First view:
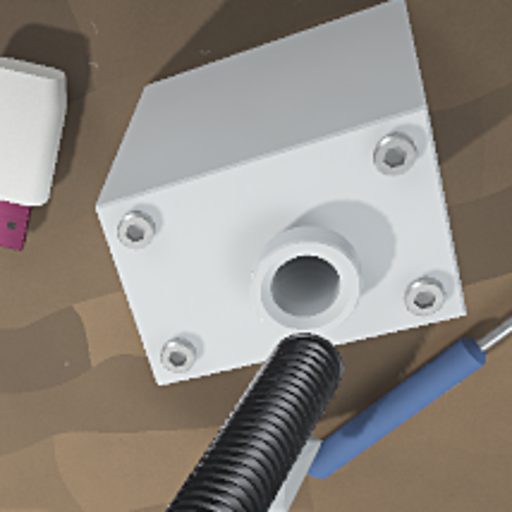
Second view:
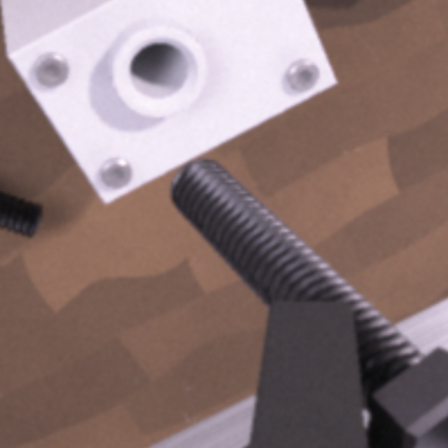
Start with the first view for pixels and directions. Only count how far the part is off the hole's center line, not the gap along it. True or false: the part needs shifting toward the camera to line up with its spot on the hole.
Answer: False

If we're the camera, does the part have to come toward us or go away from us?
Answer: away from us

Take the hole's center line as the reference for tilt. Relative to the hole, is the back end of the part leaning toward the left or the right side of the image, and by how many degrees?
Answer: Toward the left side, 14 degrees

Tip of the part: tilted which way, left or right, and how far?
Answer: 14° to the right

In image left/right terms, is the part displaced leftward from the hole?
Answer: No

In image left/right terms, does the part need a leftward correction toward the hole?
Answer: Yes
